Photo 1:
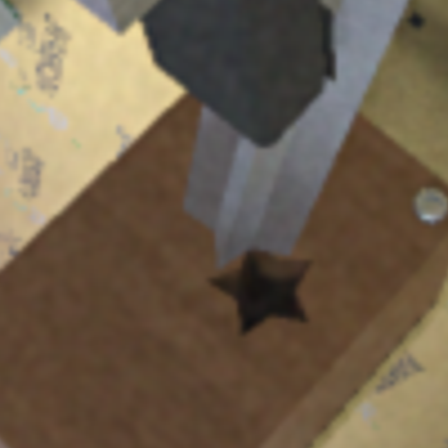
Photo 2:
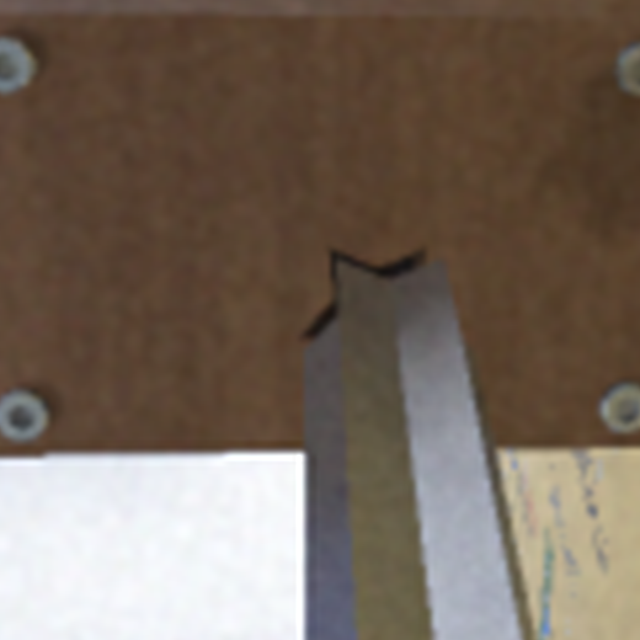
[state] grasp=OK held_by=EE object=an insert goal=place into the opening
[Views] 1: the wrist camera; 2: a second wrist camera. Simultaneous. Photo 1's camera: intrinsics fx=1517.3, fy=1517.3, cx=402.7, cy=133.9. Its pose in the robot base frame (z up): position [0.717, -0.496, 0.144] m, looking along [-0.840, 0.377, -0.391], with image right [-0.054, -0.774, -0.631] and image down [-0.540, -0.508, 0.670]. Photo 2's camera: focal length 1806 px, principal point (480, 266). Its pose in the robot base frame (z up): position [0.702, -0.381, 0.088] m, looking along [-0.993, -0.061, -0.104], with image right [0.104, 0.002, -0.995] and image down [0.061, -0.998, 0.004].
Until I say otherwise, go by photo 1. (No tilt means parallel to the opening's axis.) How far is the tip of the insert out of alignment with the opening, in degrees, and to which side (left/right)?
5 degrees, left
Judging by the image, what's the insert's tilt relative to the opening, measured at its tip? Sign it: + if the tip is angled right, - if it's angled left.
-5°
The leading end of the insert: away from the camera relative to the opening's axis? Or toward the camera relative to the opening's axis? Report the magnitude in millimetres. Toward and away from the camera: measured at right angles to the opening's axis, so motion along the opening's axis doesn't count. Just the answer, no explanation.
away, 3.3 mm
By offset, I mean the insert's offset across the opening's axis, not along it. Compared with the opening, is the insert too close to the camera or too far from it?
Too far
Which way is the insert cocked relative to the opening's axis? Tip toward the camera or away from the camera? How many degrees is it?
away, 4 degrees
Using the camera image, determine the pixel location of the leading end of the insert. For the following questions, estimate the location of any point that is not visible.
(243, 216)
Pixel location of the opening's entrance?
(264, 286)
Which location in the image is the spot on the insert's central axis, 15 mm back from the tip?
(253, 184)
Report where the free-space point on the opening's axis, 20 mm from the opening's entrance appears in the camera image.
(268, 242)
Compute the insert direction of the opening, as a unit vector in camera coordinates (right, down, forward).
[-0.11, 0.42, 0.90]
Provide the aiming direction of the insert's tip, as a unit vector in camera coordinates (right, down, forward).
[-0.19, 0.35, 0.92]
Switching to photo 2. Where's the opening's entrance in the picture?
(377, 312)
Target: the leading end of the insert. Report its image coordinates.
(389, 326)
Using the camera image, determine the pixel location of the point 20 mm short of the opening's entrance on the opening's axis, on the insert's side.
(386, 368)
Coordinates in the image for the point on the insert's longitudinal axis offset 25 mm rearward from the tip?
(402, 441)
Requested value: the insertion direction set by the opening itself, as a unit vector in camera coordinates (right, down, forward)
[-0.10, -0.27, 0.96]
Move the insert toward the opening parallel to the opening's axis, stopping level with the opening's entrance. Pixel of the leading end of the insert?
(379, 268)
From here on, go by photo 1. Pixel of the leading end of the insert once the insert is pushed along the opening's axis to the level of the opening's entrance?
(241, 265)
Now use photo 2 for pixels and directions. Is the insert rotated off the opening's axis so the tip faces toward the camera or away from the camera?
toward
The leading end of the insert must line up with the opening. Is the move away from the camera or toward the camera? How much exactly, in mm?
away, 5.1 mm
